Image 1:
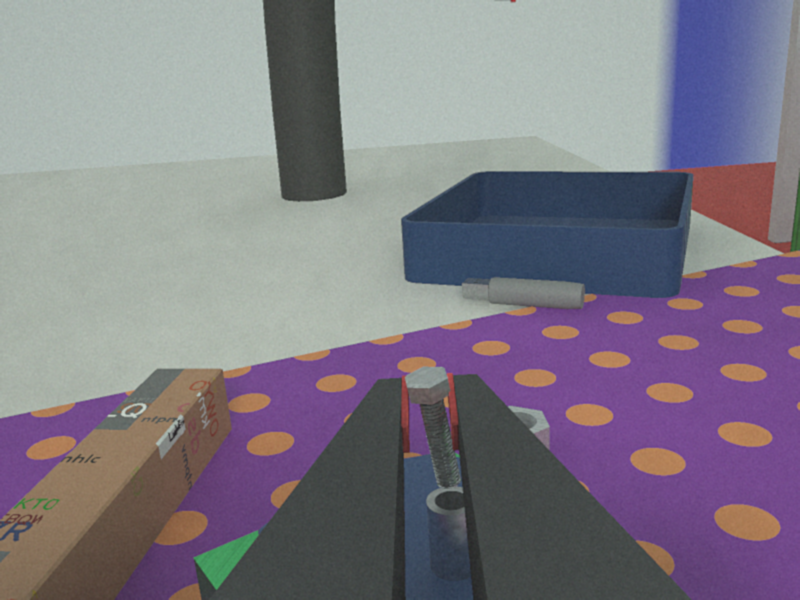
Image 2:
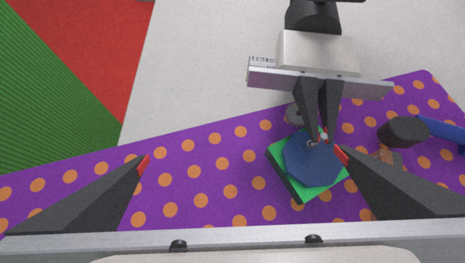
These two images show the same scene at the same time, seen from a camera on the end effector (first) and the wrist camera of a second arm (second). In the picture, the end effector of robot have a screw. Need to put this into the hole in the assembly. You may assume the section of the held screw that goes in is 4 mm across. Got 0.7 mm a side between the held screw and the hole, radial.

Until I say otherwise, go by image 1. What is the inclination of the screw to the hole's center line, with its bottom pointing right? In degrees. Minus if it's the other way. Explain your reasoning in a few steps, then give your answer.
Bottom at (449, 482)
10 mm back along its center line: (437, 429)
If it were straight, that would be at (446, 426)
The difference has a component of 9.2 px left
At about 6.4 px/mm, that's 9.2 / 6.4 = 1.4 mm
Its back end leans asin(1.4 / 10) = 8° that way, so its bottom points right
Answer: 8
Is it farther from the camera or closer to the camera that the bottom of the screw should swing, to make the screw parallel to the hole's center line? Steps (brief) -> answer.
Bottom at (449, 482)
10 mm back along its center line: (437, 429)
If it were straight, that would be at (446, 426)
The difference has a component of 1.2 px closer to the camera
At about 3.1 px/mm, that's 1.2 / 3.1 = 0.4 mm
Its back end leans asin(0.4 / 10) = 2° that way, so its bottom points farther from the camera
Answer: closer
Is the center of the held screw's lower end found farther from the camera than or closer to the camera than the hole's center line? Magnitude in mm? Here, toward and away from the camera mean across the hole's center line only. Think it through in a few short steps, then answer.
Image 1: bottom at (449, 482), hole at (451, 500)
Image 2: bottom at (312, 144), hole at (311, 144)
Let g be the gap along the axis, d the offset away from image 1's camera, and s the offset to the right in image 1
s ≈ -0.3 mm
In image 1 it looks 2.9 mm out along the axis: 0.83 g + 0.56 d = 2.9
In image 2 it looks 0.3 mm out along the axis: 0.5 g - 0.68 d - 0.53 s = 0.3
Solving: g = 2.4 mm, d = 1.6 mm
Answer: farther, 1.6 mm
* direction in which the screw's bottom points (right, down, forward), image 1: [0.21, 0.91, 0.37]
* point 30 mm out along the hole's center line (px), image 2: (324, 130)
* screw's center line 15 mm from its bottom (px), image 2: (321, 137)
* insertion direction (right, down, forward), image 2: [-0.03, 0.42, 0.91]
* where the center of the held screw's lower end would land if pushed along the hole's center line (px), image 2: (311, 145)
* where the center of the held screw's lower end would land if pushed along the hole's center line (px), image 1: (449, 494)
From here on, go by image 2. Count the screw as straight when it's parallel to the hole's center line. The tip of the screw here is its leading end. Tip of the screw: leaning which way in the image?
Left
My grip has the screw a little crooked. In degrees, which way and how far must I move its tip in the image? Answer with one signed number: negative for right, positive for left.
-9°
